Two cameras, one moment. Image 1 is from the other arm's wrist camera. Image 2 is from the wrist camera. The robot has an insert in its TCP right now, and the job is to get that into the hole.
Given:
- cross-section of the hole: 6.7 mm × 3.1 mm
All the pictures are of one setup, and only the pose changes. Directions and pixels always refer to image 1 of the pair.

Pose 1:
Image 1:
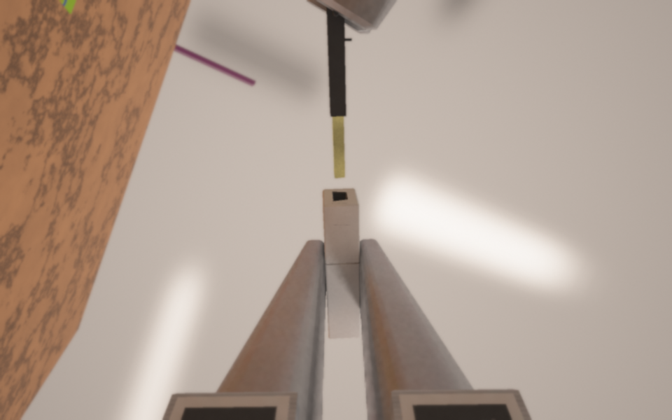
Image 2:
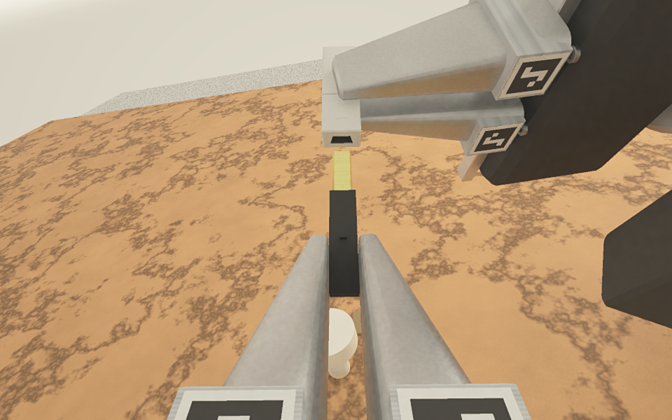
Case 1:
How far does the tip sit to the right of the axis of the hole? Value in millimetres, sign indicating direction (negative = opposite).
0

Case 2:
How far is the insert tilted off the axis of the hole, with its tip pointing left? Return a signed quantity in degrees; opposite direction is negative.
0

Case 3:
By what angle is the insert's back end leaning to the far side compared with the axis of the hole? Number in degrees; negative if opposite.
0

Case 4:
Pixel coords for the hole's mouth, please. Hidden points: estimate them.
[339, 195]

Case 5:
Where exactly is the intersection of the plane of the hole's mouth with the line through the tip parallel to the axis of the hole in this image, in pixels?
[339, 195]

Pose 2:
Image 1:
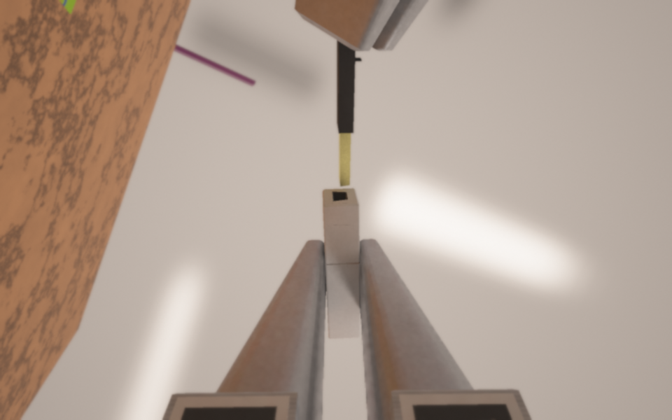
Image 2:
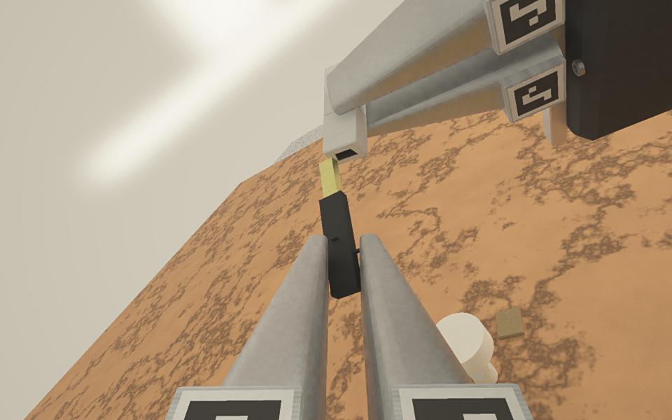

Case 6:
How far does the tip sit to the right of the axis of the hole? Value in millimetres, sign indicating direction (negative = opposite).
1

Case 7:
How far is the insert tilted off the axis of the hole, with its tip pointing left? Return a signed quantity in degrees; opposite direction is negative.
2

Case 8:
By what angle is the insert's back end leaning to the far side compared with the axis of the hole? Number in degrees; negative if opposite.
-9

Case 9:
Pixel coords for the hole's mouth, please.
[339, 195]

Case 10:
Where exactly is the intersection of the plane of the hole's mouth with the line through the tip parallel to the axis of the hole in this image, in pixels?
[344, 188]
